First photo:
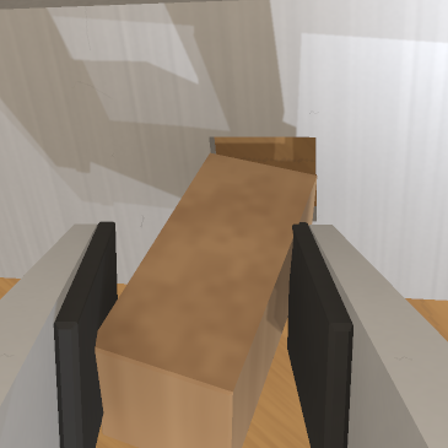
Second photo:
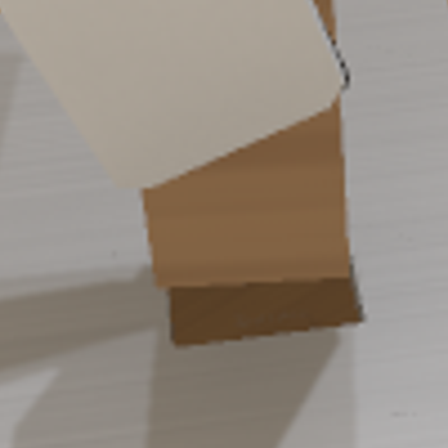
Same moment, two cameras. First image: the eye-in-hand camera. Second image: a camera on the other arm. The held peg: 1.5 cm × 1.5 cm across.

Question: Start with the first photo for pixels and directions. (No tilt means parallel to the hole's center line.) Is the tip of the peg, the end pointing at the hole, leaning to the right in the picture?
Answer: Yes
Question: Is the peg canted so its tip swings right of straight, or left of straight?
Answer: Right
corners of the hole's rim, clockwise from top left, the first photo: [208, 136], [315, 137], [316, 221], [217, 218]
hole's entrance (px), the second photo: [260, 283]
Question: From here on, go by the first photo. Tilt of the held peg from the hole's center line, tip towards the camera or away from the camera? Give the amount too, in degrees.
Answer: 2.1° towards
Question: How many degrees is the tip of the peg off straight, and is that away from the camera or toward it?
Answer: 2.1°, toward the camera
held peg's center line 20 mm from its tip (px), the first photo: [212, 307]
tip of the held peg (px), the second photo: [252, 219]
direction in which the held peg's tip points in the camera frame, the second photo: [0.02, 0.71, 0.70]
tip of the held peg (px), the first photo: [260, 205]
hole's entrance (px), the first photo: [264, 180]
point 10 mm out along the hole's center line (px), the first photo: [257, 223]
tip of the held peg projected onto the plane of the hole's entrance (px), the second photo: [260, 283]
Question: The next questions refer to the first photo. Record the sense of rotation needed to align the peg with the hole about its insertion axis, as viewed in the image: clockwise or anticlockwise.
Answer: anticlockwise
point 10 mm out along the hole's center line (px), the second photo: [248, 176]
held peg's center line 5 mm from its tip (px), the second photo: [247, 172]
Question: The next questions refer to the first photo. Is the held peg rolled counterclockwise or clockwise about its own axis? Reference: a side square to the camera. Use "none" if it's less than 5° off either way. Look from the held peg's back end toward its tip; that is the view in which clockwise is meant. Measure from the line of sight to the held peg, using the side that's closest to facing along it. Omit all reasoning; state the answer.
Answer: counterclockwise
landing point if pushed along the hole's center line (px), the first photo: [264, 180]
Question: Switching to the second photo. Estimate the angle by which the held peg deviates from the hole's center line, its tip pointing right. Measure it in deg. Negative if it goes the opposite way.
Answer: -0.5
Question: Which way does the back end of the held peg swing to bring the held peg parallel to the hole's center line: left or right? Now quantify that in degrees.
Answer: 0.5° left
